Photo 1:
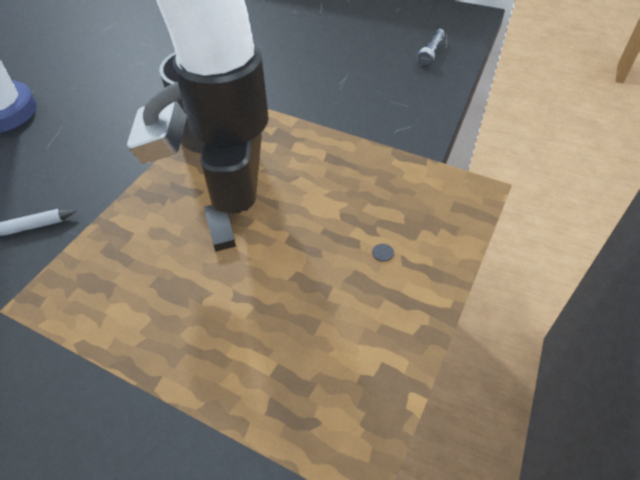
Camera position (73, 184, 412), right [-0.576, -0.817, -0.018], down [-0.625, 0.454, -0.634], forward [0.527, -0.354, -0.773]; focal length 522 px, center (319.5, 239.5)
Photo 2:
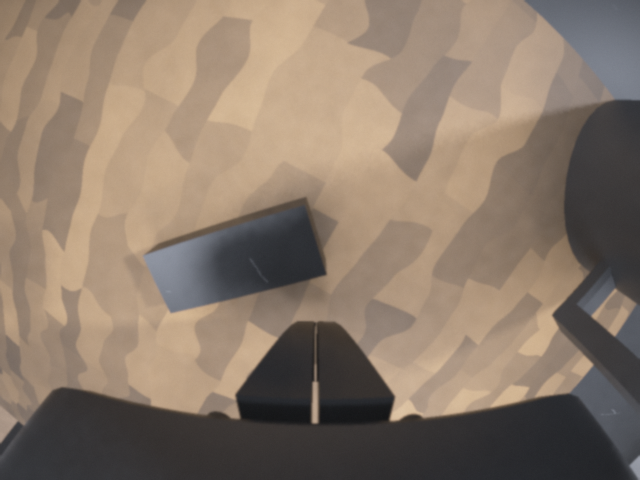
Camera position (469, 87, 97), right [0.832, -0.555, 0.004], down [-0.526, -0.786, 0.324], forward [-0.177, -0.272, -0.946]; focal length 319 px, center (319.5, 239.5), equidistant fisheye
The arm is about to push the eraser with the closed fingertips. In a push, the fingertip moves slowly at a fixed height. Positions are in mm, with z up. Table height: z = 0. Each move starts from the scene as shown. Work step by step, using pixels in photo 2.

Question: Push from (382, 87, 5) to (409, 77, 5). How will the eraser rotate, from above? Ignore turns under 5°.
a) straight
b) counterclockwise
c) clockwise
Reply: Center of mass: (233, 258)
Path: (123, 284) to (185, 269)
The line of the push goes through the center of mass.
That leaves almost no lever to turn it.
Answer: a

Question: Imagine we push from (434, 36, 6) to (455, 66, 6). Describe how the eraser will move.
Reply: Center of mass: (233, 258)
Path: (316, 326) to (317, 222)
Looking along the push, its line passes 26 mm right of the center of mass.
Pushing on the right turns it counterclockwise.
Answer: It slides, and turns counterclockwise by about 35° (seen from above).

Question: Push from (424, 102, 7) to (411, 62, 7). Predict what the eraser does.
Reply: Center of mass: (233, 258)
Path: (167, 183) to (217, 303)
Looking along the push, its line passes 11 mm right of the center of mass.
Pushing on the right turns it counterclockwise.
Answer: It slides, and turns counterclockwise by about 50° (seen from above).

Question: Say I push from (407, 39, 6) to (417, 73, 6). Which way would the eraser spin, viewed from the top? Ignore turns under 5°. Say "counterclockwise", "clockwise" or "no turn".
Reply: Center of mass: (233, 258)
Path: (249, 353) to (208, 270)
Looking along the push, its line passes 10 mm left of the center of mass.
Pushing on the left turns it clockwise.
Answer: clockwise

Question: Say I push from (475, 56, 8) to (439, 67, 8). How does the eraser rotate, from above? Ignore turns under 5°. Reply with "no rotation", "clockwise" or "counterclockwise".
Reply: Center of mass: (233, 258)
Path: (393, 217) to (272, 249)
The line of the push goes through the center of mass.
That leaves almost no lever to turn it.
Answer: no rotation
